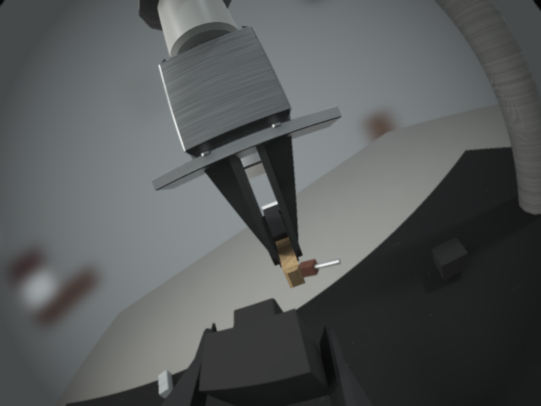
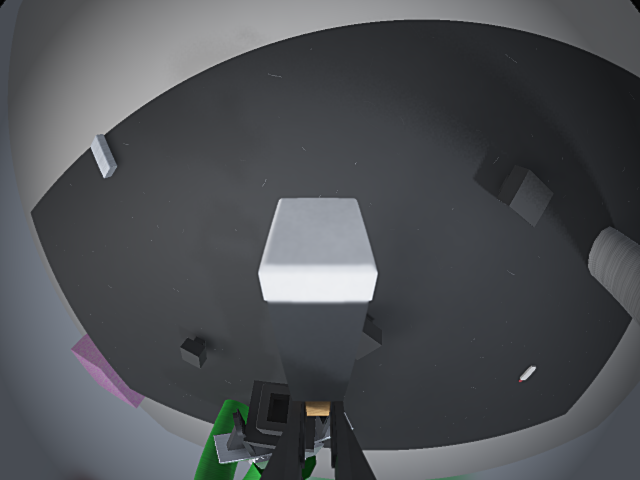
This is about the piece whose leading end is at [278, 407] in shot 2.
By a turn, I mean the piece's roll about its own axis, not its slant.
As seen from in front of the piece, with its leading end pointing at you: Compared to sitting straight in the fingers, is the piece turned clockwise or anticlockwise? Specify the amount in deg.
Clockwise, 23°
